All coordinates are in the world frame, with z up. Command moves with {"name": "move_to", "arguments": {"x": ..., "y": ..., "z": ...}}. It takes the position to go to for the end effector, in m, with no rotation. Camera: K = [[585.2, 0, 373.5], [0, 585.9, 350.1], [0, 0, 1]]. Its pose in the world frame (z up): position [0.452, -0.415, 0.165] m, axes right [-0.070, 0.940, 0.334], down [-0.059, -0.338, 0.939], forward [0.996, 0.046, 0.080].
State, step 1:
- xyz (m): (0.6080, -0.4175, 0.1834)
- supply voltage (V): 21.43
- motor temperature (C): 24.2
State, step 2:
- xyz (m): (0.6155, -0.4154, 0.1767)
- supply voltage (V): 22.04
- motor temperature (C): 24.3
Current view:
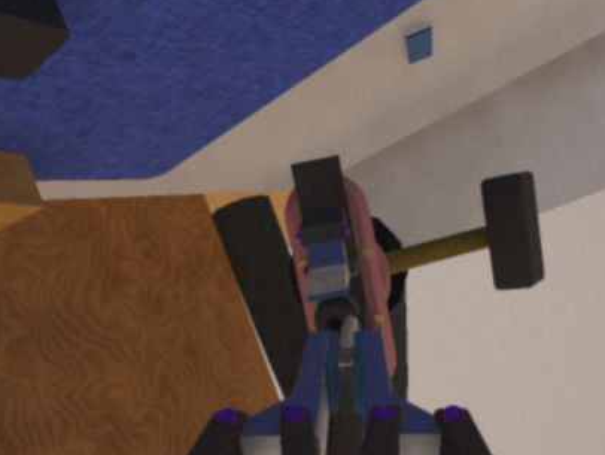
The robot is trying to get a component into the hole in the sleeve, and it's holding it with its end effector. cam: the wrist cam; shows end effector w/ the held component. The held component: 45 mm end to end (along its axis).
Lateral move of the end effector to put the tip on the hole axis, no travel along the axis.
{"name": "move_to", "arguments": {"x": 0.6167, "y": -0.4229, "z": 0.1783}}

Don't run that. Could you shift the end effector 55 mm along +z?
{"name": "move_to", "arguments": {"x": 0.6155, "y": -0.4154, "z": 0.2317}}

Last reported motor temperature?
24.3 C

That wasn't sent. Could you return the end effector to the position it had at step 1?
{"name": "move_to", "arguments": {"x": 0.6080, "y": -0.4175, "z": 0.1834}}
